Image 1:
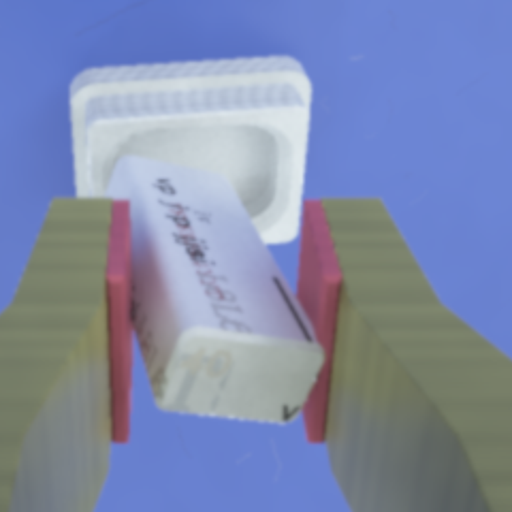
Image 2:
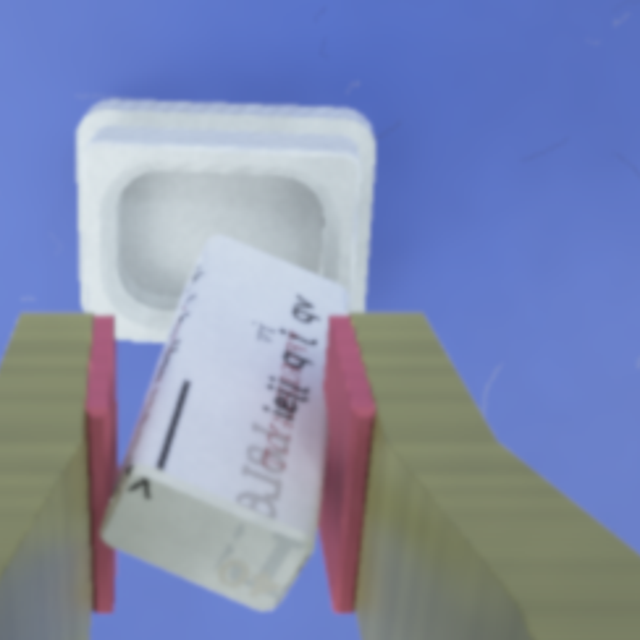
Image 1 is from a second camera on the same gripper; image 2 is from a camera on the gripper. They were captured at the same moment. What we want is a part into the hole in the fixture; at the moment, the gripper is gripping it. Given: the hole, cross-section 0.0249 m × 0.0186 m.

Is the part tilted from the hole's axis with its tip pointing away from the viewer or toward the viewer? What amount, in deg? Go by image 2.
9° toward

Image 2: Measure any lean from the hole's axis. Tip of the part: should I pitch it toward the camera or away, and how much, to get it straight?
Away, 9°

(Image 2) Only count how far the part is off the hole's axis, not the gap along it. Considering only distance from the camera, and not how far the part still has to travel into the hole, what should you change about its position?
Move it closer to the camera

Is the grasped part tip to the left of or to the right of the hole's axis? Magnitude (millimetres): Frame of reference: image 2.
6 mm right

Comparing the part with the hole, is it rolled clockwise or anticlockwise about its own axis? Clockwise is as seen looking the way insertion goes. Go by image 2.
Clockwise

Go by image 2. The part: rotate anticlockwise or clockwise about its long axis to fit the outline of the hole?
Anticlockwise

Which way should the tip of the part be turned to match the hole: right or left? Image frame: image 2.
Left

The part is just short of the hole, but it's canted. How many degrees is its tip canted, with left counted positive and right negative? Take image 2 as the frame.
-5°

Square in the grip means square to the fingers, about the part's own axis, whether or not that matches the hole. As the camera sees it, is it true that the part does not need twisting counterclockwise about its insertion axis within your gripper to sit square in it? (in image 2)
No

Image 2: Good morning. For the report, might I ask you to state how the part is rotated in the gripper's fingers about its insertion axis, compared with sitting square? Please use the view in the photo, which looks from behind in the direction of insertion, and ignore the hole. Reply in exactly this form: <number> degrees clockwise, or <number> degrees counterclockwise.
19 degrees clockwise
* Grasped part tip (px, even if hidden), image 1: x=163, y=195
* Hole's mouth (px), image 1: x=198, y=186
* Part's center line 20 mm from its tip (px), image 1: x=199, y=278
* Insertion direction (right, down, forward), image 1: [-0.13, -0.51, 0.85]
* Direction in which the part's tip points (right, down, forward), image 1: [-0.22, -0.38, 0.90]
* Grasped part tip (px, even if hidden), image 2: x=264, y=292
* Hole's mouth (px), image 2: x=217, y=251
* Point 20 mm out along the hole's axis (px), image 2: x=202, y=332
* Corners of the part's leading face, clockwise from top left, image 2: x=215, y=233, x=345, y=289, x=312, y=348, x=187, y=295
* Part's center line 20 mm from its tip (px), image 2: x=236, y=405
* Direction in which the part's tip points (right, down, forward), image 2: [0.22, -0.46, 0.86]
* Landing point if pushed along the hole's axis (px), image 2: x=266, y=274
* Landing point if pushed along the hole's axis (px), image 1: x=159, y=175
